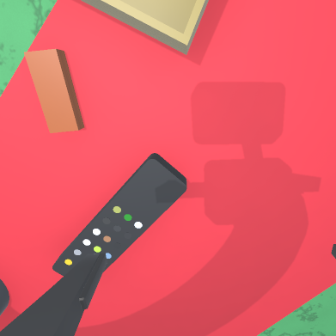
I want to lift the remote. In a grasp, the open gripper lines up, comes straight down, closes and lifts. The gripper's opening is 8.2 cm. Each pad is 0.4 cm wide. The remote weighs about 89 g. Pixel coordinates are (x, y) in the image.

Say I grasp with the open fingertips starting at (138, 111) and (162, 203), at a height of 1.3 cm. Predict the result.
A finger hits the remote on the way in.
